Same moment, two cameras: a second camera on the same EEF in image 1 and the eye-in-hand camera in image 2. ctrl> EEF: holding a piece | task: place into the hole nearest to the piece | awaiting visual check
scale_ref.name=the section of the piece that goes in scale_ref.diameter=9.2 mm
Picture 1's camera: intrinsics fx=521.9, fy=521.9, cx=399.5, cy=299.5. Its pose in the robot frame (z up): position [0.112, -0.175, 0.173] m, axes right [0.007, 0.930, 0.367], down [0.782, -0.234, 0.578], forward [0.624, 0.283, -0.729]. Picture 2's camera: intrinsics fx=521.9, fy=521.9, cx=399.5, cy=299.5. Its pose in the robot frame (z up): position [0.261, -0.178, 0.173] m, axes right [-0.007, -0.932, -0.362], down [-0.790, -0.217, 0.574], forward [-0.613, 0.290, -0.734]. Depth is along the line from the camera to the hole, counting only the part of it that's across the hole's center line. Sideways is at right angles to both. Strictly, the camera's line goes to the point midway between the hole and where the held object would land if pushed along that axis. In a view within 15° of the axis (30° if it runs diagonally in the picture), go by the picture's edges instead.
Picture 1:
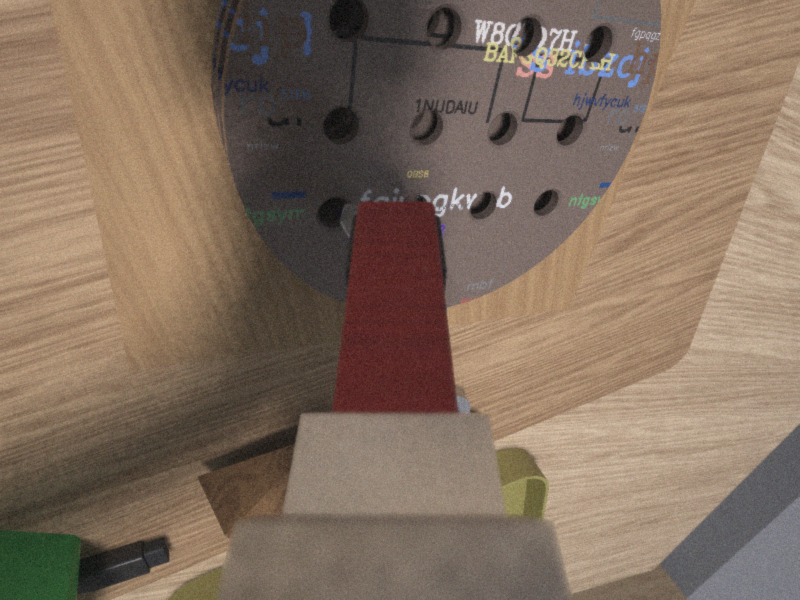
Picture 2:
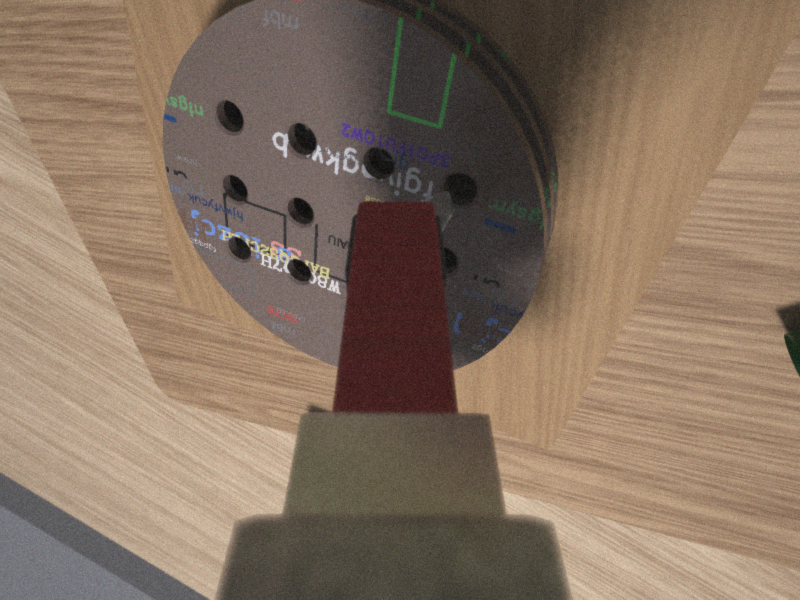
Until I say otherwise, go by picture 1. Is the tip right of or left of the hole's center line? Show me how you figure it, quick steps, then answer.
Tip at (347, 207), hole at (335, 214)
Gap along the axis ≈ 0.2 mm
Pushed straight in, it lands at (347, 206)
Its miss has a component of 13.6 px right
Scale that way ≈ 3.27 px/mm
Offset = 13.6 / 3.27 = 4.2 mm
Answer: Right
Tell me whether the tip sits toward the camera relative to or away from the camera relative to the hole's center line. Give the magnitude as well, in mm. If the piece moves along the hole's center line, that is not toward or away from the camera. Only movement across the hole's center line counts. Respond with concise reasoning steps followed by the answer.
Picture 1: tip at (347, 207), hole at (335, 214)
Picture 2: tip at (446, 194), hole at (459, 190)
Let g be the gap along the axis, d the offset away from picture 1's camera, and s the offset to the right in picture 1
s ≈ 4.2 mm
In picture 1 it looks -0.1 mm out along the axis: 0.53 g + 0.85 d - 0.02 s = -0.1
In picture 2 it looks 3.0 mm out along the axis: 0.49 g - 0.55 d + 0.68 s = 3.0
Solving: g = 0.2 mm, d = -0.1 mm
Answer: 0.1 mm toward
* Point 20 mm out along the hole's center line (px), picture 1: (355, 247)
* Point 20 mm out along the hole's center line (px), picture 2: (438, 222)
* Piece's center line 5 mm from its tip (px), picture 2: (441, 202)
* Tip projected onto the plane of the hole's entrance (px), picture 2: (446, 194)
